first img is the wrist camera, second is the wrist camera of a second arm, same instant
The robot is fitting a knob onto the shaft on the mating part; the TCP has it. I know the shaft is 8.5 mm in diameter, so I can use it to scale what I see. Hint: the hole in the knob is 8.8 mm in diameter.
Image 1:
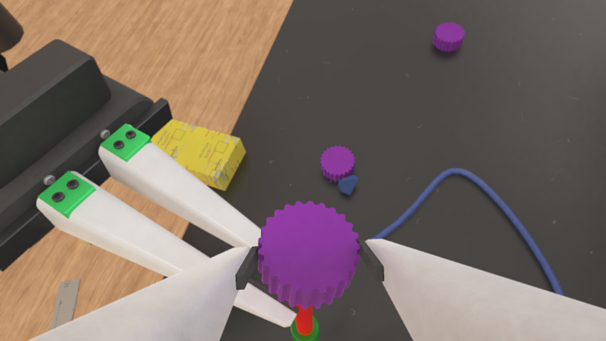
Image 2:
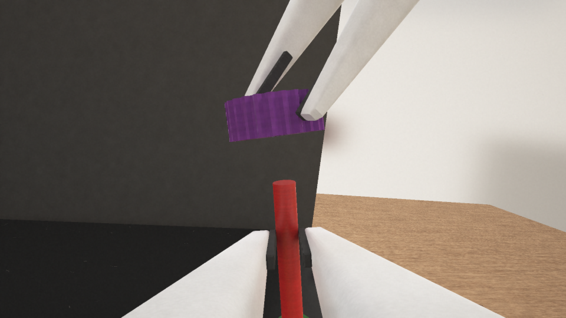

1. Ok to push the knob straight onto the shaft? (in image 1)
Not yet. Swing the knob's back end 7° left, pivoting on its leading end. Shift the knob 2.9 mm left. Then guide it straight on.
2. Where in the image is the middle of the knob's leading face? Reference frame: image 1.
[305, 262]
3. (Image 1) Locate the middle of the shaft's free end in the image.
[300, 281]
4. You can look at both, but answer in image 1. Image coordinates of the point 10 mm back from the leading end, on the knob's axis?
[308, 248]
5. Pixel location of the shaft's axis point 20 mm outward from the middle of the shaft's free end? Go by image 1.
[297, 258]
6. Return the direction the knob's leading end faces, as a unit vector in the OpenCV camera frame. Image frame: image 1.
[-0.08, 0.64, 0.76]
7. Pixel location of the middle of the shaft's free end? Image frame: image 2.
[284, 182]
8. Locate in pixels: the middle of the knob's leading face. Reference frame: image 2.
[277, 135]
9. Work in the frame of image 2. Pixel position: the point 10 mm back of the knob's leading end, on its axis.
[273, 108]
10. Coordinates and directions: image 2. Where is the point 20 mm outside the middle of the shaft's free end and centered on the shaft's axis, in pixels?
[280, 128]
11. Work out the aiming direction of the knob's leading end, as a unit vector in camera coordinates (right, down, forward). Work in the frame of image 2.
[0.13, 0.99, 0.06]
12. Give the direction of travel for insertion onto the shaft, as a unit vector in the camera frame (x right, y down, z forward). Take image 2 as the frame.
[0.06, 0.99, 0.16]
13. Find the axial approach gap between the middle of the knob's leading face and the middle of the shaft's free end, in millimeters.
17.1 mm
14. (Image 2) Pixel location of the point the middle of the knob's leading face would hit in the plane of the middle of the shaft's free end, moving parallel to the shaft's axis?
[280, 181]
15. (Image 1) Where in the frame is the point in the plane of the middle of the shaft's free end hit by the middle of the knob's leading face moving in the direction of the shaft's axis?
[307, 281]
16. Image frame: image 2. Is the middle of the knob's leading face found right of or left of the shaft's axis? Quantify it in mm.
Left, 1.4 mm
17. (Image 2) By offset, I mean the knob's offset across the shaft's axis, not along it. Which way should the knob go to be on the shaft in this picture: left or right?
right
